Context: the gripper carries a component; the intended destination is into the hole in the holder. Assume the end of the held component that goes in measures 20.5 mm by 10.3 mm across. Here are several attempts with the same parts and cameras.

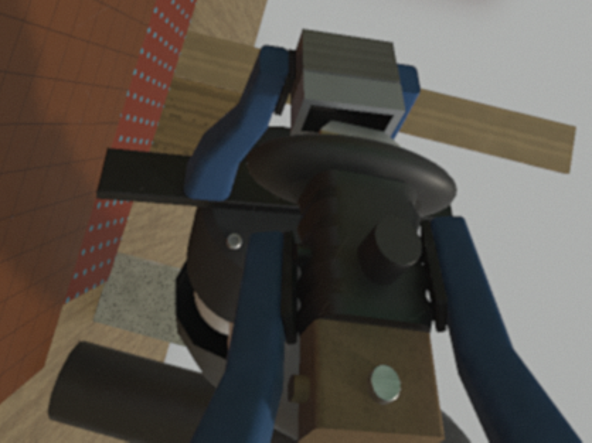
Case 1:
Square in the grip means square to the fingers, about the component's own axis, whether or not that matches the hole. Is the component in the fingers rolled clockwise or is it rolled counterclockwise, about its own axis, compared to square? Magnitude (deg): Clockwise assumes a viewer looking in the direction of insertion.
25 degrees clockwise
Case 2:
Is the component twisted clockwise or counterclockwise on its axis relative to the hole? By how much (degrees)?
6 degrees clockwise
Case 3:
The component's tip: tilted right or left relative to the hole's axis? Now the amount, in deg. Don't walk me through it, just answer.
2 degrees right
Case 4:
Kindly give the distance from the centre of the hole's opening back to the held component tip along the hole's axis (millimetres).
2

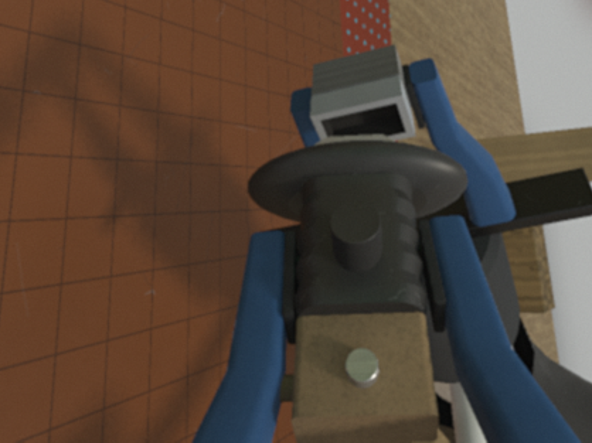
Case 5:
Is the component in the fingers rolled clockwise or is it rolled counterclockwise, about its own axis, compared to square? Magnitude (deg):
0 degrees
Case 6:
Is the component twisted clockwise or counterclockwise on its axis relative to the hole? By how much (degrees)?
13 degrees clockwise
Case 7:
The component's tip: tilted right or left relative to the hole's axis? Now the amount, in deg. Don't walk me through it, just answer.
0 degrees
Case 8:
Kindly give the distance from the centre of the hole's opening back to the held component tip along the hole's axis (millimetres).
11

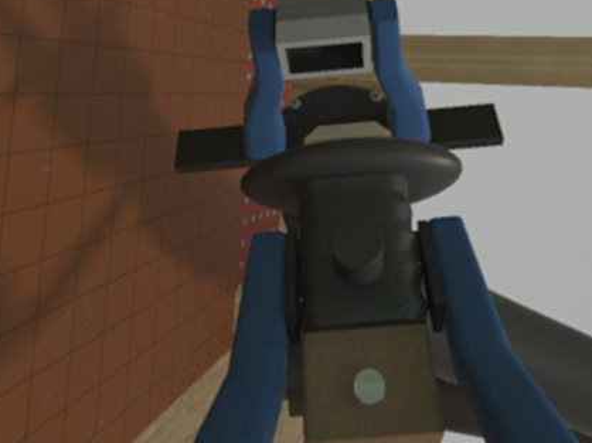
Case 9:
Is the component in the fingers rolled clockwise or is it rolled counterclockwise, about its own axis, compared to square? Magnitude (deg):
0 degrees
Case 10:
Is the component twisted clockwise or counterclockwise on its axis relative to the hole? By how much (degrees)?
0 degrees
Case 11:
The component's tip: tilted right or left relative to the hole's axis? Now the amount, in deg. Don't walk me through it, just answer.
0 degrees
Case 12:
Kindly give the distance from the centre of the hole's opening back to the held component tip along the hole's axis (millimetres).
25

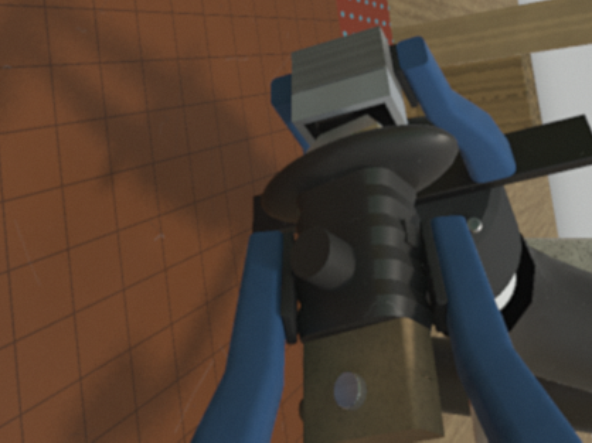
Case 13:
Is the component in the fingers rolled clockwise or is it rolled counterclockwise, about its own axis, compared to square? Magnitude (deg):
31 degrees counterclockwise
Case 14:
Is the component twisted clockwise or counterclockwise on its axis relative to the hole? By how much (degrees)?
14 degrees counterclockwise
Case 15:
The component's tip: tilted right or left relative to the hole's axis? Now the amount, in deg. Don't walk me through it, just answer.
1 degree right
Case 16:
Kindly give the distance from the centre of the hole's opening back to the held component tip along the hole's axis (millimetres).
2
